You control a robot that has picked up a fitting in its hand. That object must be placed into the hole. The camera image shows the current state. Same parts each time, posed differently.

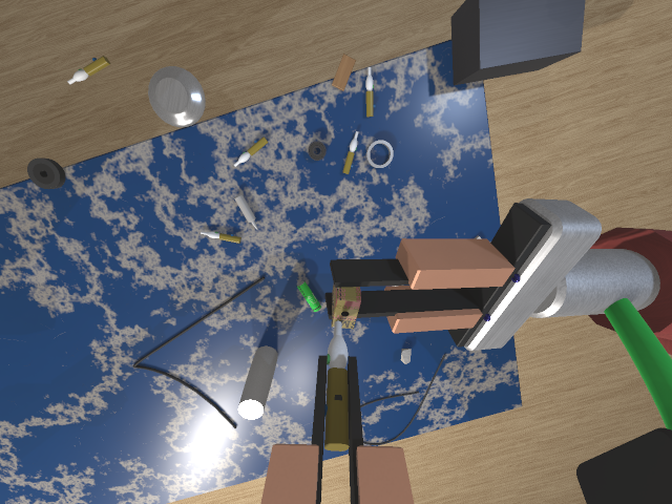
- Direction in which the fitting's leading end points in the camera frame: [0.01, -0.62, 0.78]

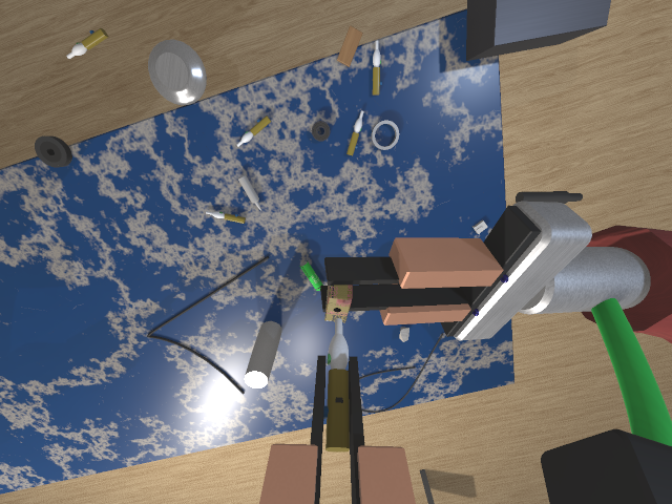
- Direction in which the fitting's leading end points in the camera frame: [0.02, -0.70, 0.72]

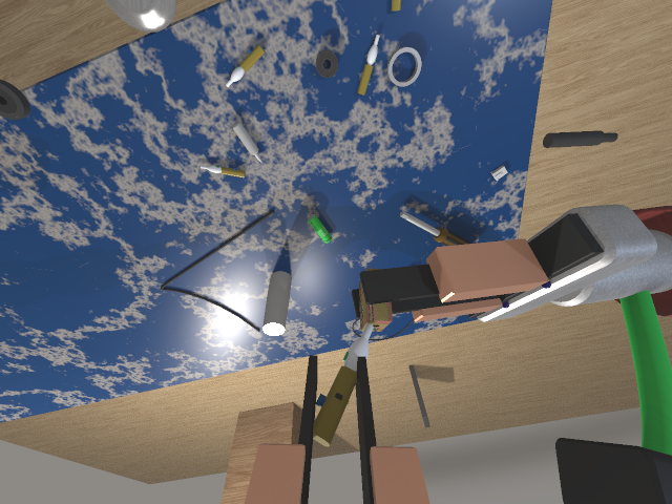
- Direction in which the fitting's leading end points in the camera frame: [0.43, -0.59, 0.68]

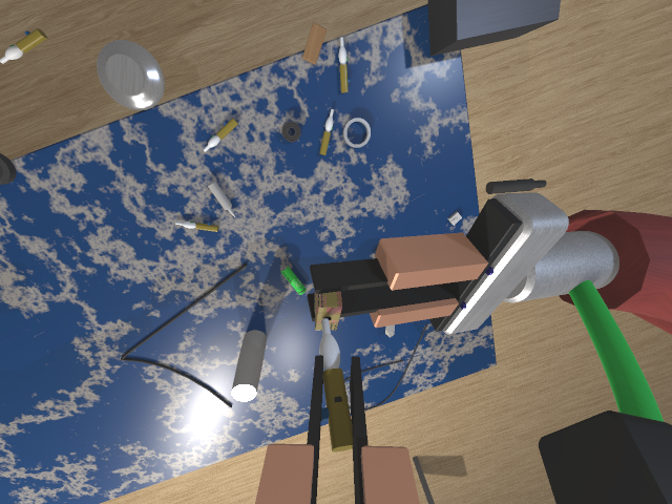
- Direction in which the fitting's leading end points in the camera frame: [-0.16, -0.69, 0.70]

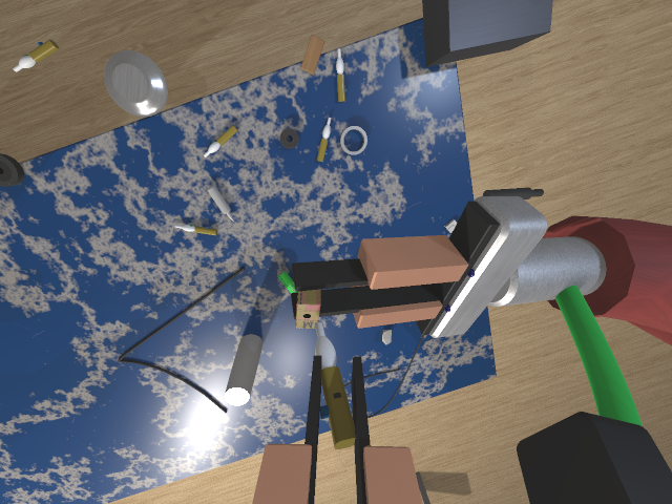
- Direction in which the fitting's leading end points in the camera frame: [-0.23, -0.58, 0.78]

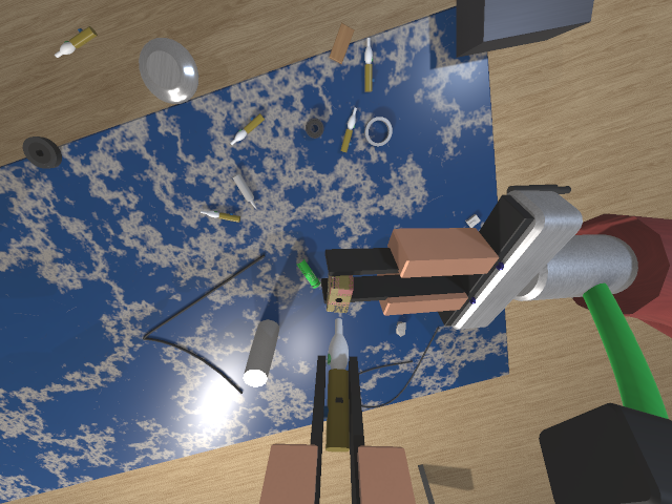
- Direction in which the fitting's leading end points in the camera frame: [0.02, -0.70, 0.72]

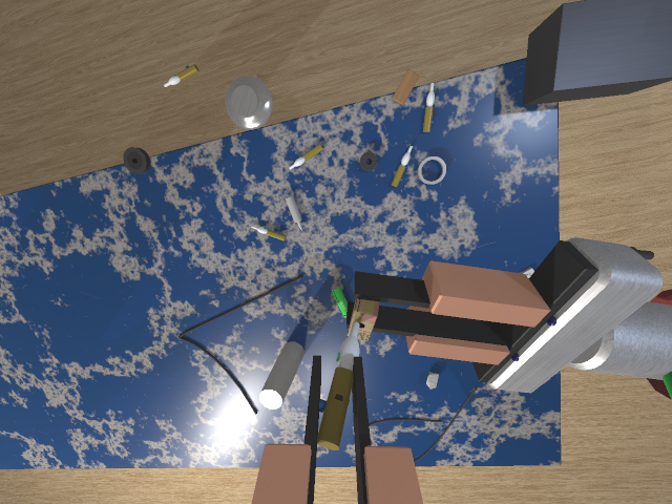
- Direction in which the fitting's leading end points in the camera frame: [0.25, -0.61, 0.75]

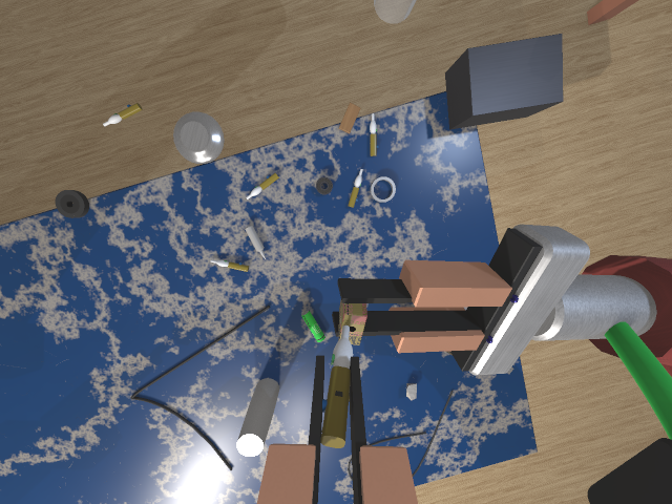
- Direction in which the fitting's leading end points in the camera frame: [0.12, -0.51, 0.85]
